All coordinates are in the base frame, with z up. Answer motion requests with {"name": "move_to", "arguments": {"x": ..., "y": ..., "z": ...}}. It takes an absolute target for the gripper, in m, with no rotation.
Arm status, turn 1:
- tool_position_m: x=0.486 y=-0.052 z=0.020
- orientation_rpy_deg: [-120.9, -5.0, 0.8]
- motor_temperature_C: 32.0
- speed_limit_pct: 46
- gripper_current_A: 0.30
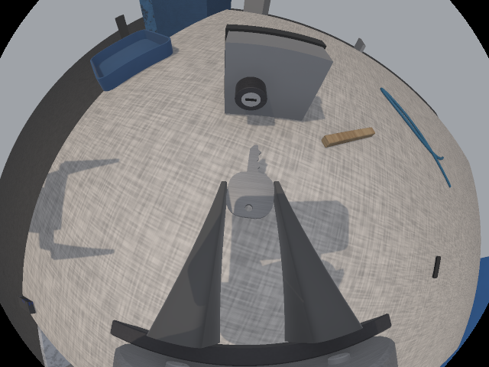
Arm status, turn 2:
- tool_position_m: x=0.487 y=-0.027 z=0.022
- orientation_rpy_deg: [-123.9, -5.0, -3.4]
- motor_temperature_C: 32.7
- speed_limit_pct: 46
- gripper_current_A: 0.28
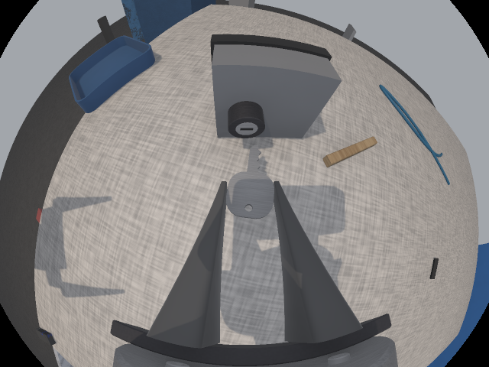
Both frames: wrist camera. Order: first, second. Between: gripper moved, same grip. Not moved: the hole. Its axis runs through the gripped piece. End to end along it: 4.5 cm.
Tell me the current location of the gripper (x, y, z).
x=0.487 y=-0.027 z=0.022

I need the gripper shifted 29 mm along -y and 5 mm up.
{"name": "move_to", "arguments": {"x": 0.487, "y": -0.056, "z": 0.027}}

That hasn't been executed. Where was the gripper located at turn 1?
x=0.486 y=-0.052 z=0.020
